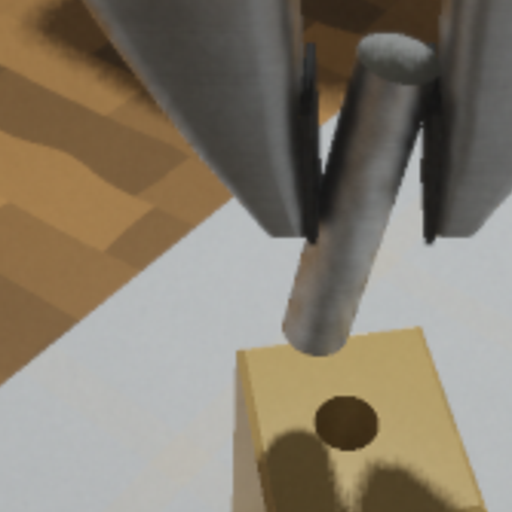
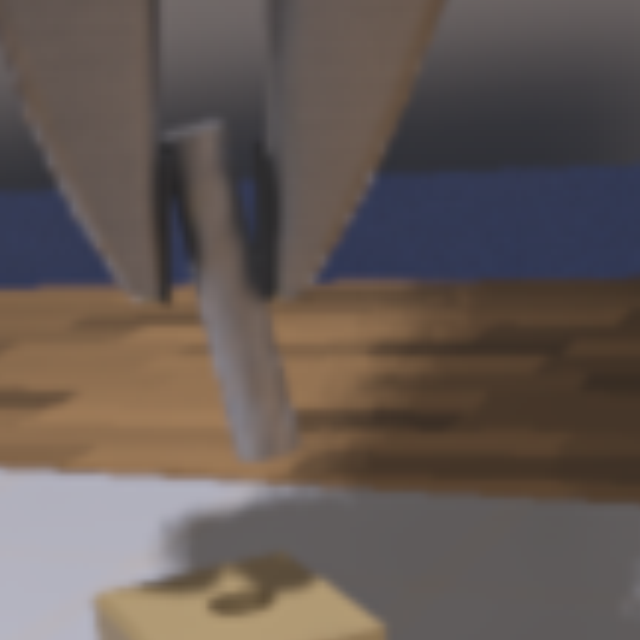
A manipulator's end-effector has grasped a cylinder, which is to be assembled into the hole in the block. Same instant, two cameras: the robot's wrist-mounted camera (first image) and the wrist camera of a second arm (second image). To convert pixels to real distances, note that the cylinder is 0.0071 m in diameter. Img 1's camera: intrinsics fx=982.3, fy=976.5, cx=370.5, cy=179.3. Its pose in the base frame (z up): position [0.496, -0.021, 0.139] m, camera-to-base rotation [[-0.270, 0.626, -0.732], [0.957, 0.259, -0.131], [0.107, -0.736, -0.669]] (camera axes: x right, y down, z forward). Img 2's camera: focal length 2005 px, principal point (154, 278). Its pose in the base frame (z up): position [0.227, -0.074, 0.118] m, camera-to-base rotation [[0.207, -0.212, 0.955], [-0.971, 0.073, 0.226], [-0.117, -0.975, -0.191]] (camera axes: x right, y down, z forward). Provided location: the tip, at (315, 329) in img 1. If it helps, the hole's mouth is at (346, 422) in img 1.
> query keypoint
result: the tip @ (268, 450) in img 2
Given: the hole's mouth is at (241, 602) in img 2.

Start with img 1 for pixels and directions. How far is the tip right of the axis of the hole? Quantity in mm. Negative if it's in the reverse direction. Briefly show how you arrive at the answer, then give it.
Tip at (315, 329), hole at (346, 422)
Gap along the axis ≈ 16.7 mm
Pushed straight in, it lands at (305, 419)
Its miss has a component of 41.3 px left
Scale that way ≈ 8.56 px/mm
Offset = 41.3 / 8.56 = 4.8 mm
So: -4.8
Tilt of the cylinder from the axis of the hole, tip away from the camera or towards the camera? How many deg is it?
1 degree towards
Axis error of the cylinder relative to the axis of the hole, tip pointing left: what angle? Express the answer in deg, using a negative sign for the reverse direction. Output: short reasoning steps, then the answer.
Tip at (315, 329)
30 mm back along its center line: (382, 111)
If it were straight, that would be at (339, 106)
The difference has a component of 43.0 px right
At about 11.76 px/mm, that's 43.0 / 11.76 = 3.7 mm
Its tail end leans asin(3.7 / 30) = 7° that way, so its tip points left
So: 7
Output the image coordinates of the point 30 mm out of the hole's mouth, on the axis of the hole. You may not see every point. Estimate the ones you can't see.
(374, 246)
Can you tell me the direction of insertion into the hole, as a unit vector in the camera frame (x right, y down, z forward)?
[-0.11, 0.74, 0.67]
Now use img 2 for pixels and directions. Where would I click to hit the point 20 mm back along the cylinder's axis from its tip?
(225, 273)
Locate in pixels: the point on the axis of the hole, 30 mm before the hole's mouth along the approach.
(210, 336)
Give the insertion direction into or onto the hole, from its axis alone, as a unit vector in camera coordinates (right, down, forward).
[0.12, 0.97, 0.19]
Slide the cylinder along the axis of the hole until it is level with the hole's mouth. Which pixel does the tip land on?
(285, 596)
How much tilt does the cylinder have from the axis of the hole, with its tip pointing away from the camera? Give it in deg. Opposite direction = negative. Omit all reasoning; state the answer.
1
